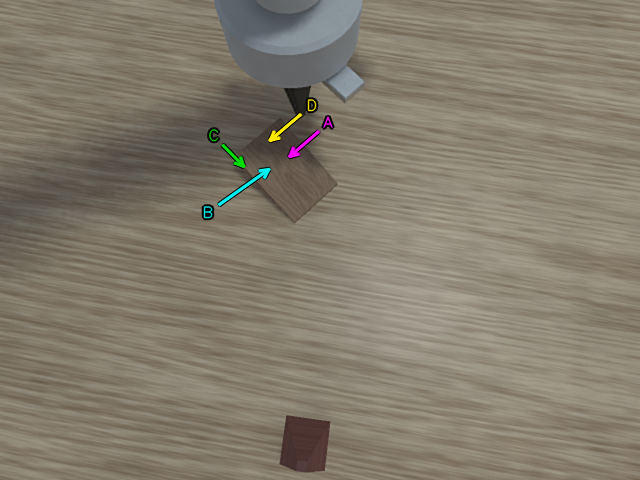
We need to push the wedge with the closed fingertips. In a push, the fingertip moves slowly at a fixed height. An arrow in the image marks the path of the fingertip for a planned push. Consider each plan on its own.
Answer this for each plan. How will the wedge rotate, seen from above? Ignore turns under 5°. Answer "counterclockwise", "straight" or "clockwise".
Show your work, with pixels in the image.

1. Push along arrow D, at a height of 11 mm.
Center of mass: [280, 165]
Path: [300, 114] to [270, 140]
Looking along the push, its line passes 22 mm right of the center of mass.
Pushing on the right turns it counterclockwise.
Answer: counterclockwise

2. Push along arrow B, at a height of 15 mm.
Center of mass: [280, 165]
Path: [219, 204] to [268, 169]
The line of the push goes through the center of mass.
That leaves almost no lever to turn it.
Answer: straight

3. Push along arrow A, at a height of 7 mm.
Center of mass: [280, 165]
Path: [318, 131] to [289, 156]
Looking along the push, its line passes 1 mm right of the center of mass.
That leaves almost no lever to turn it.
Answer: straight
